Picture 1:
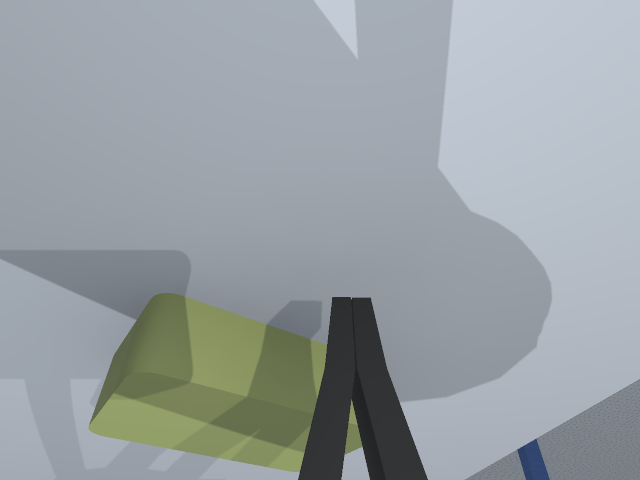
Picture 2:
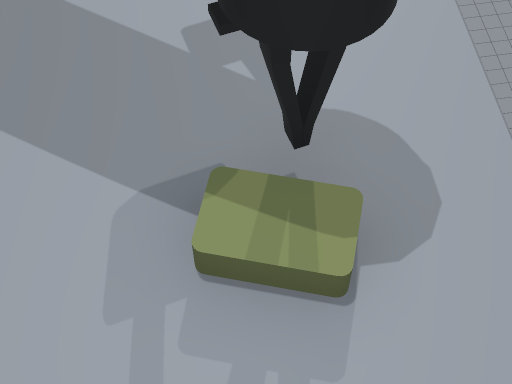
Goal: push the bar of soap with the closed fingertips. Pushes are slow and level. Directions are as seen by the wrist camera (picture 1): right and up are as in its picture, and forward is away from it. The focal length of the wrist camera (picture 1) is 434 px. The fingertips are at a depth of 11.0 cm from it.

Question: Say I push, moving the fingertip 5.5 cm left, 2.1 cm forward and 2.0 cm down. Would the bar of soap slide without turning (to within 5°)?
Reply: No
